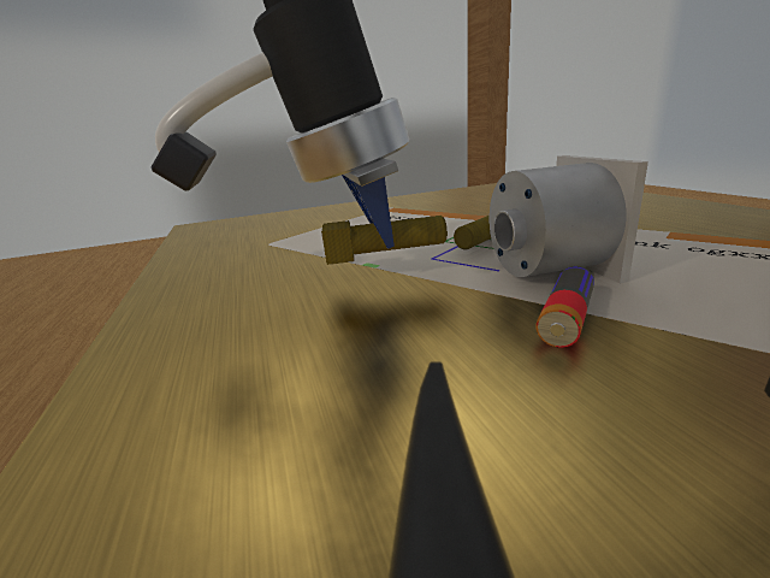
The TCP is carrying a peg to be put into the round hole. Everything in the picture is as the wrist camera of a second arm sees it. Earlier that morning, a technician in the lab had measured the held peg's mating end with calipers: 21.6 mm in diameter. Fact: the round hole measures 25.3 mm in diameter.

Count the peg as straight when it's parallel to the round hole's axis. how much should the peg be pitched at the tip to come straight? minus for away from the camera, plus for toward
-9°

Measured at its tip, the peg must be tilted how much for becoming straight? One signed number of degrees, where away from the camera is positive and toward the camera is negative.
+9°

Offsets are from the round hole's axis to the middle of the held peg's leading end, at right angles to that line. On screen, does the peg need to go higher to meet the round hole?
No

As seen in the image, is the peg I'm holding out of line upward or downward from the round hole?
upward

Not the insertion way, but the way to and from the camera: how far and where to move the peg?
34 mm closer to the camera

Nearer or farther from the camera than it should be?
farther
